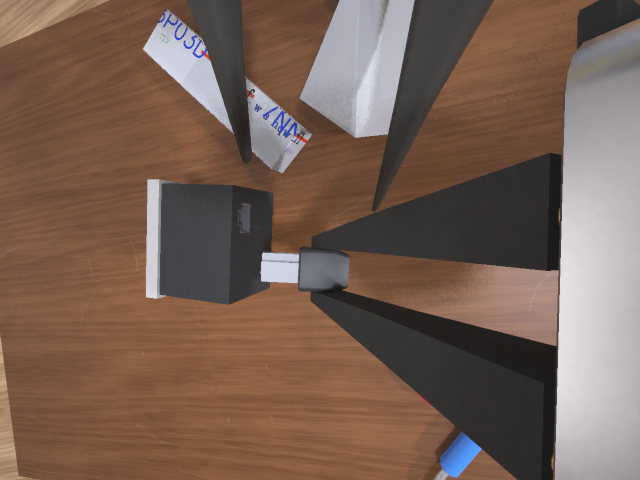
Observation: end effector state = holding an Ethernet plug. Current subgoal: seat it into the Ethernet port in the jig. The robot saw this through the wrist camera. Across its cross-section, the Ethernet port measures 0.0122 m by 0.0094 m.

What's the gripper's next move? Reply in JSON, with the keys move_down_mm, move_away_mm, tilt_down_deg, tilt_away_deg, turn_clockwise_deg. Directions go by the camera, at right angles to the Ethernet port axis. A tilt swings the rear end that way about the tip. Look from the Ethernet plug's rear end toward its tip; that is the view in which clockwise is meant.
{"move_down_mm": -19.8, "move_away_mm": 5.4, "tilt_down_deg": 1, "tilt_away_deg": -21, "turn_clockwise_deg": -3}

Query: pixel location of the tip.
(262, 266)

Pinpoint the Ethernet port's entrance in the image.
(245, 218)

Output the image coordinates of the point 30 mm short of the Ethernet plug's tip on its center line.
(335, 269)

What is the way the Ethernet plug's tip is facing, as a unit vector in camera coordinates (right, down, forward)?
[-1.00, -0.05, -0.05]

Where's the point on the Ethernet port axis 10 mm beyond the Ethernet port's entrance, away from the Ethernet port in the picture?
(265, 219)

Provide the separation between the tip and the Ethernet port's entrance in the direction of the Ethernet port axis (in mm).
13 mm

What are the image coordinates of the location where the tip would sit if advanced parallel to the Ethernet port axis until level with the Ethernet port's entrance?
(235, 263)
